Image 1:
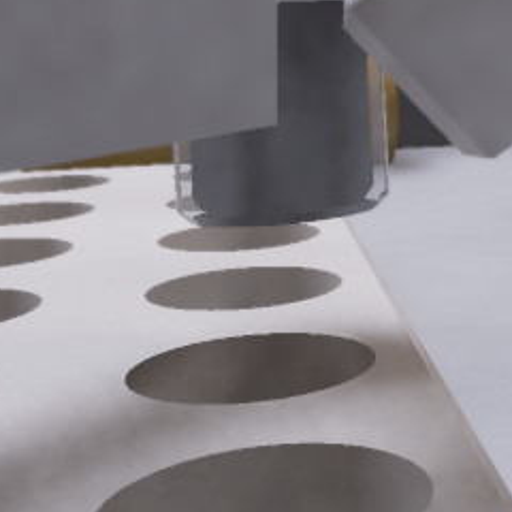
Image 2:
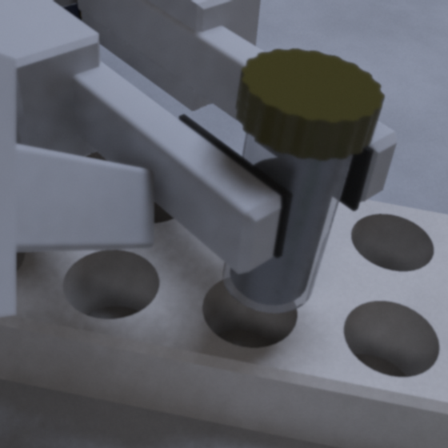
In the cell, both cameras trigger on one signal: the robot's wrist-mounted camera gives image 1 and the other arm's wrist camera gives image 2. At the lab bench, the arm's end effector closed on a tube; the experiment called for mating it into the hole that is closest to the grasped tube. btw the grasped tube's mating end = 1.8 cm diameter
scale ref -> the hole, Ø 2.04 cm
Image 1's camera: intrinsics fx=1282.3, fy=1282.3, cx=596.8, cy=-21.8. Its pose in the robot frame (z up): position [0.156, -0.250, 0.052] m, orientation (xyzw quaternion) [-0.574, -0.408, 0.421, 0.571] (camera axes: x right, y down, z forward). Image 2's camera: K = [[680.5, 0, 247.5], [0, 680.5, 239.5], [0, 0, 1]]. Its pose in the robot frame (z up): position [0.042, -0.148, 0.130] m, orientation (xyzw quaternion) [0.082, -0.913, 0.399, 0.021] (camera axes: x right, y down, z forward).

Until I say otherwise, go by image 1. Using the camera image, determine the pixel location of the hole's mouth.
(253, 365)

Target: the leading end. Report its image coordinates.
(285, 211)

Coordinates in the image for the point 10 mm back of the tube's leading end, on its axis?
(279, 96)

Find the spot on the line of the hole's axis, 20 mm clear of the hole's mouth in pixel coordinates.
(249, 127)

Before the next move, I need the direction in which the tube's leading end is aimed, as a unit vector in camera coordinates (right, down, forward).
[0.06, 1.00, -0.03]

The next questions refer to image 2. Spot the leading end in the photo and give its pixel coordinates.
(267, 282)

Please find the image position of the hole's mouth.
(250, 309)

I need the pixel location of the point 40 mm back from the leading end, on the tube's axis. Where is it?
(307, 105)

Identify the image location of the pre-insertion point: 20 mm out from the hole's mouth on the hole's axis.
(261, 241)

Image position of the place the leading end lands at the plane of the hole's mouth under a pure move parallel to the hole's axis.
(260, 322)

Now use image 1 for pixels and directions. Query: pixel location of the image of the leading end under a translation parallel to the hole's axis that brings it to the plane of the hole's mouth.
(288, 353)

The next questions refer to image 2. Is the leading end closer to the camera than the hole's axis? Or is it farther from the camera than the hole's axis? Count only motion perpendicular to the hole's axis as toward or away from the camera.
Closer

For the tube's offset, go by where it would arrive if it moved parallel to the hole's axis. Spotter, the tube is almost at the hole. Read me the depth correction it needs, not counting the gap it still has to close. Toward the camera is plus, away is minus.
-3.1 mm

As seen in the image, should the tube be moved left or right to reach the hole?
Left

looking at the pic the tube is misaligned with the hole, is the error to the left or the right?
to the right

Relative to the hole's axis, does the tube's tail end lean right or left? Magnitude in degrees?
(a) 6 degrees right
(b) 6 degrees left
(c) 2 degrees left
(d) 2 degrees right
d

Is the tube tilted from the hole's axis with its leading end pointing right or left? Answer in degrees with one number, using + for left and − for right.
2

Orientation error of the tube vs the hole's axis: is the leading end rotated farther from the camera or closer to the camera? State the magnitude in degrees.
Closer, 2 degrees

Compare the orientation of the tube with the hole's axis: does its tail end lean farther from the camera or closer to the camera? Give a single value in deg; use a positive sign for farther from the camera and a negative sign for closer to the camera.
2
